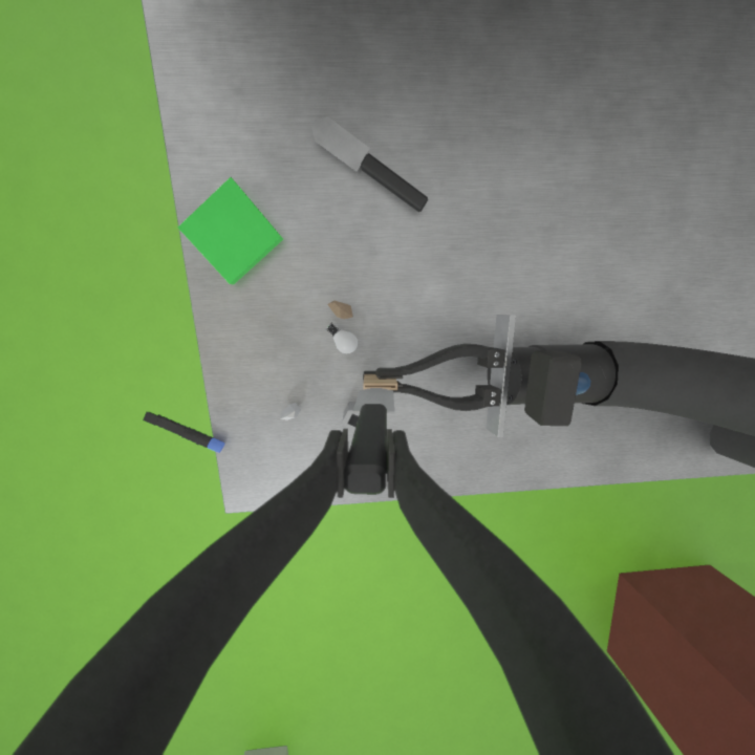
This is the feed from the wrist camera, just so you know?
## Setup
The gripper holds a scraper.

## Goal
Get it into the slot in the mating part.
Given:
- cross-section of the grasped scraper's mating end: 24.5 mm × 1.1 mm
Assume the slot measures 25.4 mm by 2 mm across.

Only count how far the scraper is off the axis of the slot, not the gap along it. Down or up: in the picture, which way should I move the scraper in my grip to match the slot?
down
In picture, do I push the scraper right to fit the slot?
Yes
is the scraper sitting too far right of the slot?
no
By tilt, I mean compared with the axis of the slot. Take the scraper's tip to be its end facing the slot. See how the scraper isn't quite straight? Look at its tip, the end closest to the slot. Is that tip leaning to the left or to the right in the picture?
Right
